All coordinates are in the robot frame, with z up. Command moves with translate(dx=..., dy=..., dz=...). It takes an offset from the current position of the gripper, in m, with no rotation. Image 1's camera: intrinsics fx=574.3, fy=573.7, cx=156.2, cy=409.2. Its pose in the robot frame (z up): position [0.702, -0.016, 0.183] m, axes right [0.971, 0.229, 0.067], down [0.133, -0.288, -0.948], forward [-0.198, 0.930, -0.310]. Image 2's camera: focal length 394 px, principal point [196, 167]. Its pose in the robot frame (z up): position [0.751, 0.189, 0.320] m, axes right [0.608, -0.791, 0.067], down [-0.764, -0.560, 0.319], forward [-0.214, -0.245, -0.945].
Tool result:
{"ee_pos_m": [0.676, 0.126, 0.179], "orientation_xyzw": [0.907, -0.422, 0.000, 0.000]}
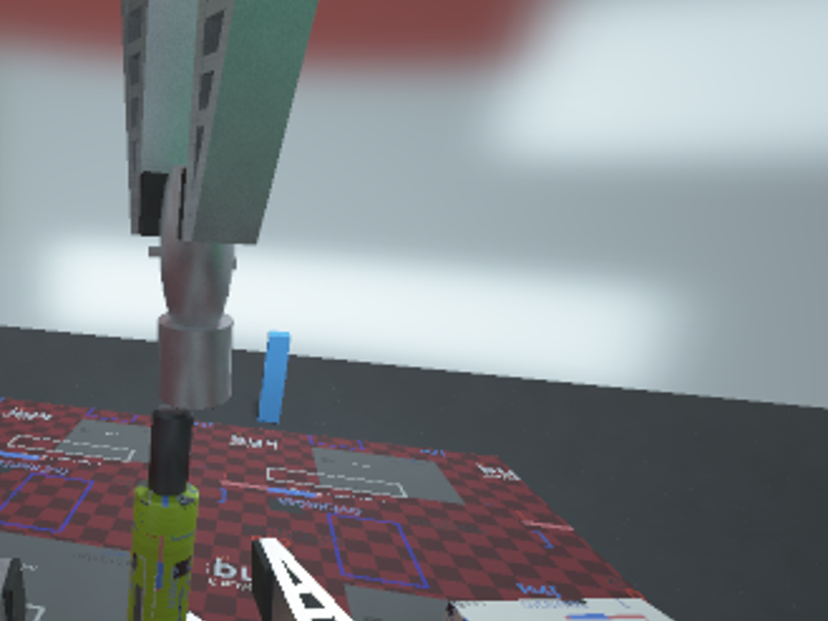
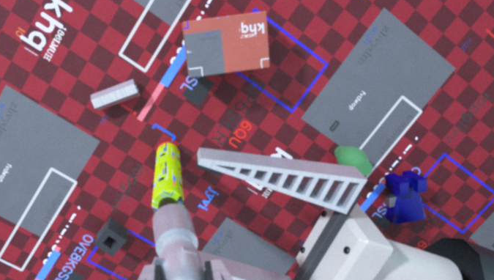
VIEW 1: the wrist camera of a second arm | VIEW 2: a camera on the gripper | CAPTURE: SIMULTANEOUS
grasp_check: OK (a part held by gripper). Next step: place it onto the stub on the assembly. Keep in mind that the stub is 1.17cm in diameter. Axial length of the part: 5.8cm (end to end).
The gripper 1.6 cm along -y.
translate(dx=0.000, dy=-0.016, dz=0.000)

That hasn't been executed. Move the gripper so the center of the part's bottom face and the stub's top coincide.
translate(dx=-0.005, dy=-0.001, dz=-0.004)
